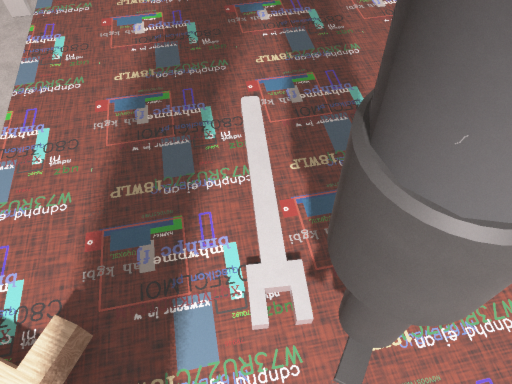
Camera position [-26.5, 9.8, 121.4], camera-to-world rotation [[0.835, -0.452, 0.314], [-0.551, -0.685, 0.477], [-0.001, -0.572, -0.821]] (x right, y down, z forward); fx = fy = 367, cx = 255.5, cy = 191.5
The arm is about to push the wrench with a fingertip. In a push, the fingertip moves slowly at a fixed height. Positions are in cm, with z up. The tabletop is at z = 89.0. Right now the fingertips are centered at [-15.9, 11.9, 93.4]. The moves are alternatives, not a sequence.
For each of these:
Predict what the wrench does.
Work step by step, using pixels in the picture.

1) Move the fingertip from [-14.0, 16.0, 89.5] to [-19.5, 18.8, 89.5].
Center of mass: [264, 199]
Path: [333, 284] to [265, 291]
Looking along the push, its line passes 9.7 cm left of the center of mass.
Pushing on the left turns it clockwise.
Answer: It slides, and turns clockwise by about 15° (seen from above).

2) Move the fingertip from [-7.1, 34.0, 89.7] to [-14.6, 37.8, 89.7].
Center of mass: [264, 199]
Path: [279, 131] to [209, 137]
Looking along the push, its line passes 9.5 cm right of the center of mass.
Pushing on the right turns it counterclockwise.
Answer: It slides, and turns counterclockwise by about 25° (seen from above).

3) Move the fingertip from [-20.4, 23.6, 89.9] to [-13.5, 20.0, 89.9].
Center of mass: [264, 199]
Path: [228, 254] to [311, 246]
Looking along the push, its line passes 5.9 cm right of the center of mass.
Pushing on the right turns it counterclockwise.
Answer: It slides, and turns counterclockwise by about 20° (seen from above).
